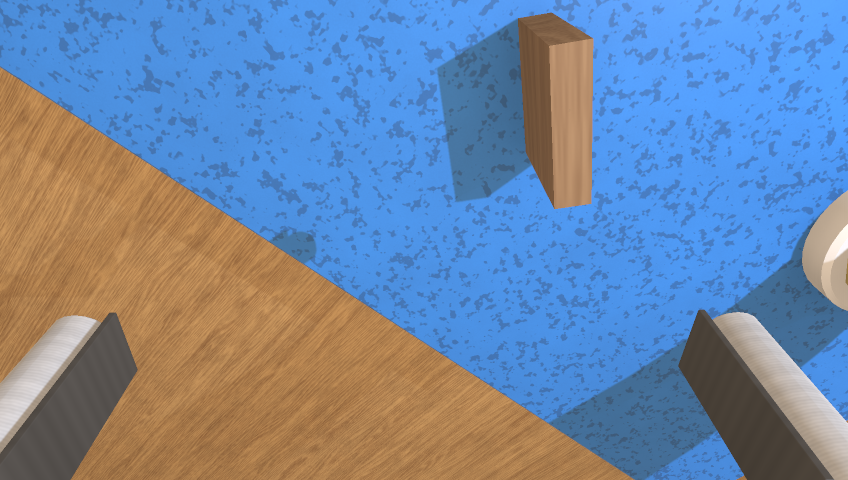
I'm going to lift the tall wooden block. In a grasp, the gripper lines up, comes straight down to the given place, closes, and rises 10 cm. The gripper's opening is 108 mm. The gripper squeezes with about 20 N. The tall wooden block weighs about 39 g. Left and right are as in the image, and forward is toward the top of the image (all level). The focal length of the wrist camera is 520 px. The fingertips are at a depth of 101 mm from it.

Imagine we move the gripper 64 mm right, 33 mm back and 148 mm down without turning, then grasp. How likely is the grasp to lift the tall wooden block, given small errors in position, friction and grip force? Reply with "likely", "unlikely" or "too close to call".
likely

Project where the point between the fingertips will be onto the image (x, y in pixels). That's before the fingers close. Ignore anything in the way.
(547, 175)
